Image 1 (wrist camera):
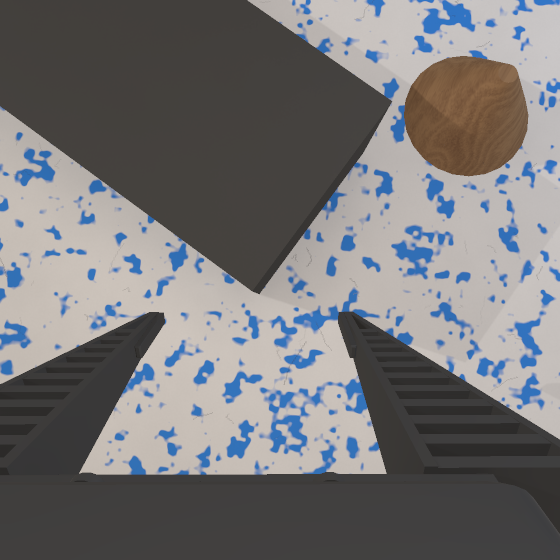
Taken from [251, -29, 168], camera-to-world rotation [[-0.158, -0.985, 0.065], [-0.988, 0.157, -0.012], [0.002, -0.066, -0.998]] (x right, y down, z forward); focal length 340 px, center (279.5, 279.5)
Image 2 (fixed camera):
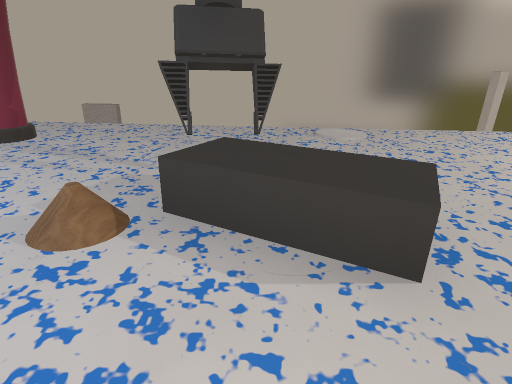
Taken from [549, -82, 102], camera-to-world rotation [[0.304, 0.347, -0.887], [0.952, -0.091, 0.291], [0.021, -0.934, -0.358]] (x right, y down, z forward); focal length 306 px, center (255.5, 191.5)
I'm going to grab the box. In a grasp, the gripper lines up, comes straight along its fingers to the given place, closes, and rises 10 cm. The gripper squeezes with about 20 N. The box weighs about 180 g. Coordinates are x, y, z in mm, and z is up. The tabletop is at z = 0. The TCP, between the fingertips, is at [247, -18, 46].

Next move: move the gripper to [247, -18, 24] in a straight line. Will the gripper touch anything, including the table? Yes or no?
No
